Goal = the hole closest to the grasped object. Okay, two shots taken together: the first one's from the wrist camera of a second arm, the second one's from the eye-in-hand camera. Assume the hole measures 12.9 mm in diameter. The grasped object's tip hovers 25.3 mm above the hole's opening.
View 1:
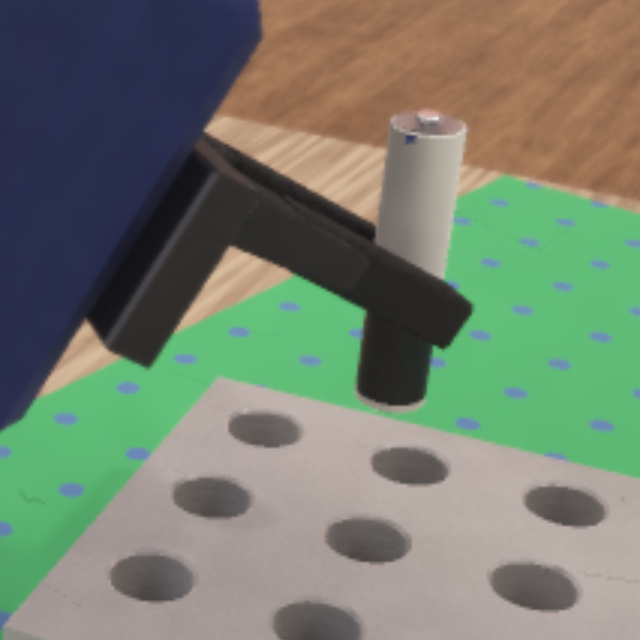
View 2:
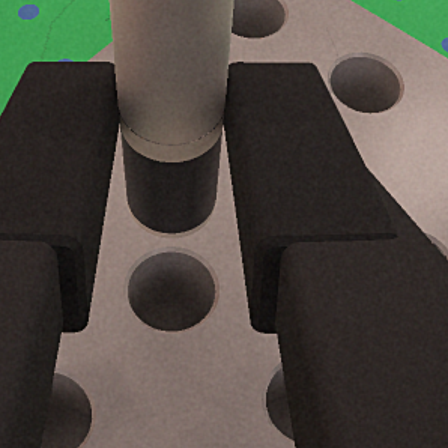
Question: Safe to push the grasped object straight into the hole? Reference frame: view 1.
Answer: Yes. It's lined up and straight, so push it straight in.
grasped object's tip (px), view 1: [389, 398]
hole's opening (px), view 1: [366, 537]
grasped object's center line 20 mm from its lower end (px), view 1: [406, 278]
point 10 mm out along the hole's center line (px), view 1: [374, 483]
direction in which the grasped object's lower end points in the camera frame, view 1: [-0.02, 0.90, 0.44]
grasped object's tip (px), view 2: [171, 200]
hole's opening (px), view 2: [171, 289]
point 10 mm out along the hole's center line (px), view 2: [171, 259]
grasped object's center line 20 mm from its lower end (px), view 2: [171, 97]
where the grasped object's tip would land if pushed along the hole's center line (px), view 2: [172, 286]
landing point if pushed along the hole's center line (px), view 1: [369, 537]
